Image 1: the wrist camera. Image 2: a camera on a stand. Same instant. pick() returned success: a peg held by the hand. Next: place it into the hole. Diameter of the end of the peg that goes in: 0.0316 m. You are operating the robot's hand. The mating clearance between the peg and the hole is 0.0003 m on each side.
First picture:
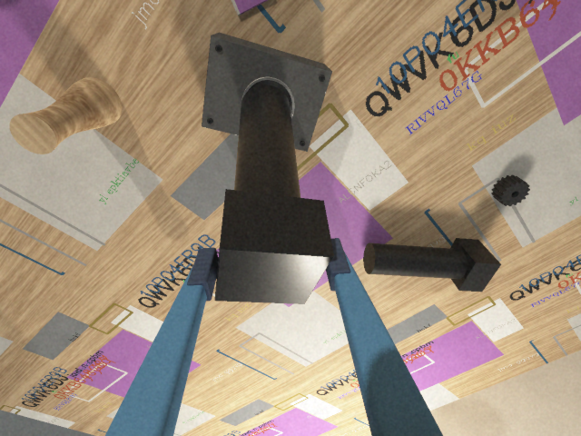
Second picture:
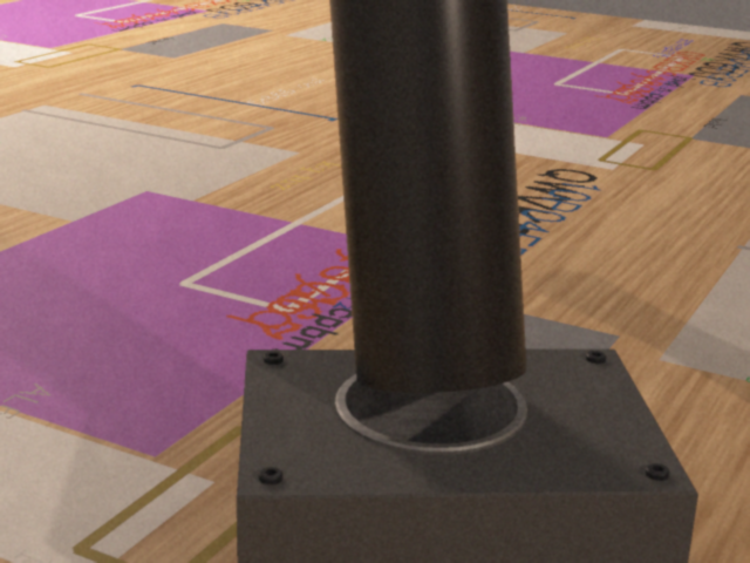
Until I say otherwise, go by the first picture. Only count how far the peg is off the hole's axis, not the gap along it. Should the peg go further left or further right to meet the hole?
right
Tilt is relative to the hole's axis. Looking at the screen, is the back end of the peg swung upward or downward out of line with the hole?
downward
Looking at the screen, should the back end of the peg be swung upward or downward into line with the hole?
upward
